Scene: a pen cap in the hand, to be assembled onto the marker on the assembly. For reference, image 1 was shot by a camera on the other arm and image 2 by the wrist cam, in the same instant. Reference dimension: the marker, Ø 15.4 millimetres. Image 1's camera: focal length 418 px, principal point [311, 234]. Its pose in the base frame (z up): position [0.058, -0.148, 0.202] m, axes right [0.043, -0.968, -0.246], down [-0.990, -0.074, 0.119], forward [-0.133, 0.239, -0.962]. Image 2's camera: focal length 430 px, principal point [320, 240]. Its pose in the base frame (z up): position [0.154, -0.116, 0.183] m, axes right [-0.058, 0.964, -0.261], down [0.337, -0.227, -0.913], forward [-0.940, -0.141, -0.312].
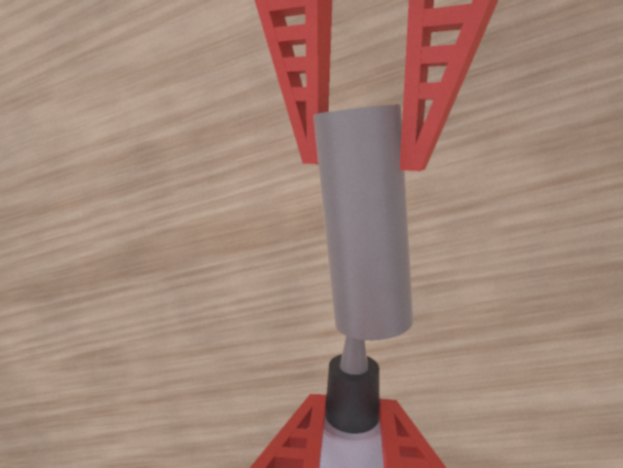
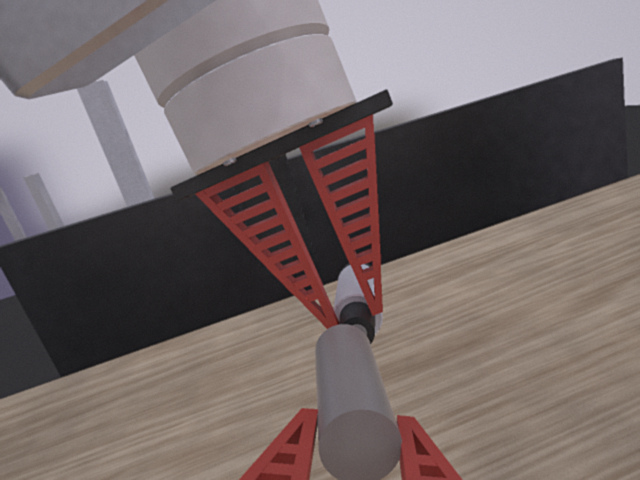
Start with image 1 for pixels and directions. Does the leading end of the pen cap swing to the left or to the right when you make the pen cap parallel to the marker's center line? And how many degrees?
6.9 degrees left
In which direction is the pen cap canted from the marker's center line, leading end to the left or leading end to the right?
Right
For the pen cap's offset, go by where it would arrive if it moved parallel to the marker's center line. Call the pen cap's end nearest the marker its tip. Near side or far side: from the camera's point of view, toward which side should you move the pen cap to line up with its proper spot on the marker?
Far side
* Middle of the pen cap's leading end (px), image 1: [373, 322]
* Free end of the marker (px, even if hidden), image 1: [355, 332]
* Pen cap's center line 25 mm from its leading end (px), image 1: [366, 228]
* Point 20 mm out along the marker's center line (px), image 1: [358, 261]
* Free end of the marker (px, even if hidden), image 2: [356, 345]
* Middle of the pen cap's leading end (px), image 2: [342, 350]
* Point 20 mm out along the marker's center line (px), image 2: [356, 373]
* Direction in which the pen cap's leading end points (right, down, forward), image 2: [-0.03, -0.19, 0.98]
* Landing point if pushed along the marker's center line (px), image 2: [343, 345]
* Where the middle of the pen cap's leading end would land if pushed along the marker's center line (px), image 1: [372, 336]
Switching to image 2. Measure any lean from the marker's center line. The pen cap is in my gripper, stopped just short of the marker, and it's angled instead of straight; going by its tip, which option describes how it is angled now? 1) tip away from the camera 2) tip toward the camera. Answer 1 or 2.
1
